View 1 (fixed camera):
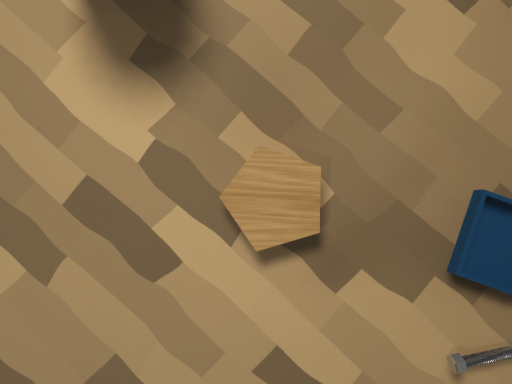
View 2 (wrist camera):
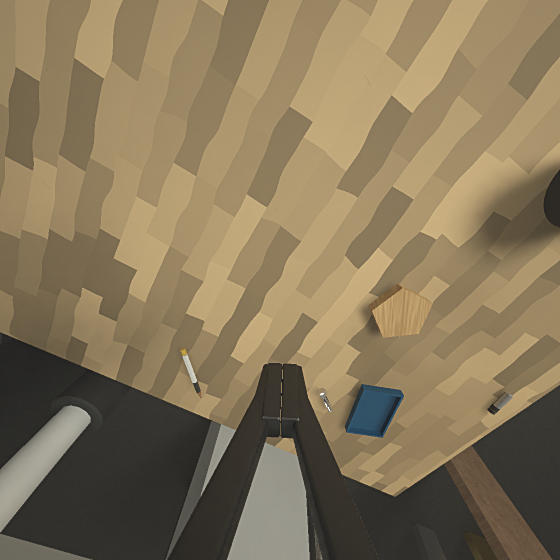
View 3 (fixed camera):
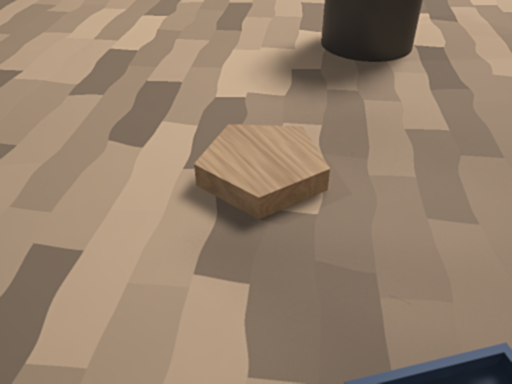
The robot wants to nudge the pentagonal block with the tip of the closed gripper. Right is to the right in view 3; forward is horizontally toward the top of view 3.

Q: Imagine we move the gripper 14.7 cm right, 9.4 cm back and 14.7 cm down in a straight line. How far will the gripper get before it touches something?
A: All the way
